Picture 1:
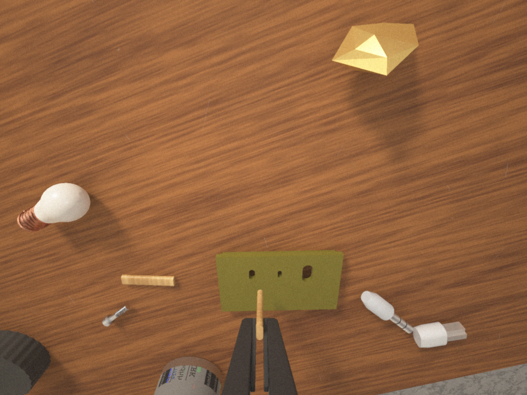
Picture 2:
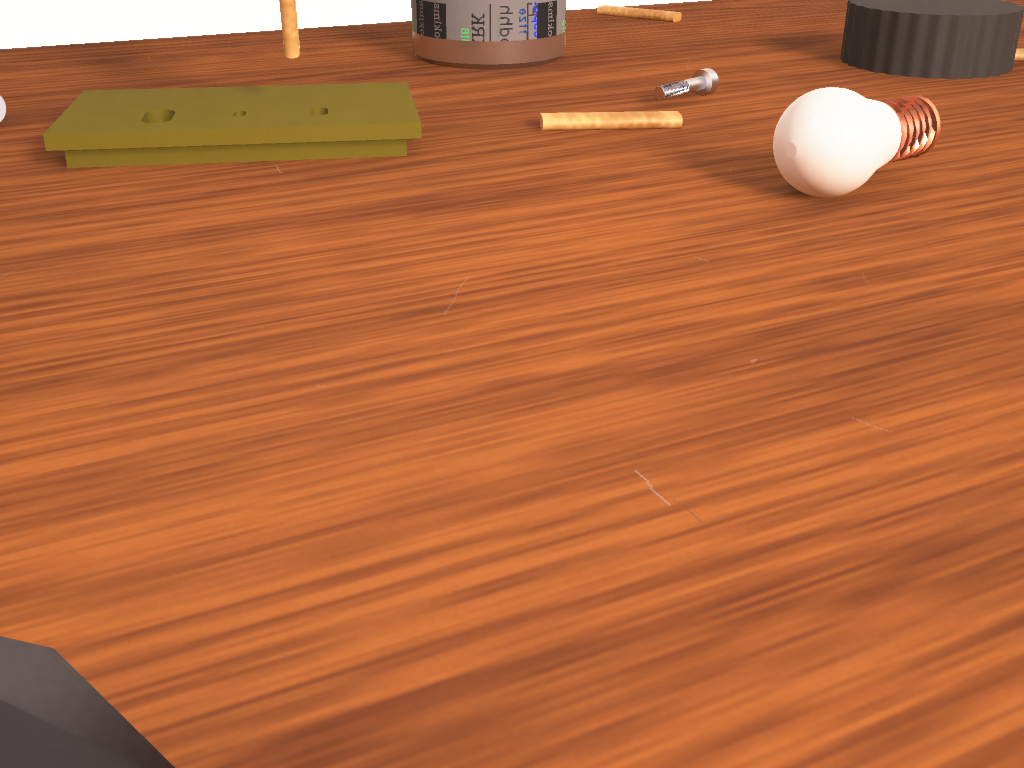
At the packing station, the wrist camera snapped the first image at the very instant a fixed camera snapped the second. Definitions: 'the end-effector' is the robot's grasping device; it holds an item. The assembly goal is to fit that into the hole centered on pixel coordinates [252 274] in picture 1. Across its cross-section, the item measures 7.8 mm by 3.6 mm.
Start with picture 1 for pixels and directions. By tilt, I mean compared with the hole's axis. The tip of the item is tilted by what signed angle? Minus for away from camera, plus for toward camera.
-16.7°
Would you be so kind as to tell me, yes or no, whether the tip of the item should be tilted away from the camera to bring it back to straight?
No
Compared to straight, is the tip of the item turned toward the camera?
No
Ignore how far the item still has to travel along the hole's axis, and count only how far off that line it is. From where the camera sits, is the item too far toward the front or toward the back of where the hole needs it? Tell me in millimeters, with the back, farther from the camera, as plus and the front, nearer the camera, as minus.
+4.9 mm
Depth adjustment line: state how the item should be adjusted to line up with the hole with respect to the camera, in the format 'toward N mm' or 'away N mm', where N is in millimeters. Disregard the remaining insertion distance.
toward 4.9 mm
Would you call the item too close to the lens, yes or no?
No
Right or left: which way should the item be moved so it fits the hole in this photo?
left
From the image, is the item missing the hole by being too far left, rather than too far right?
No
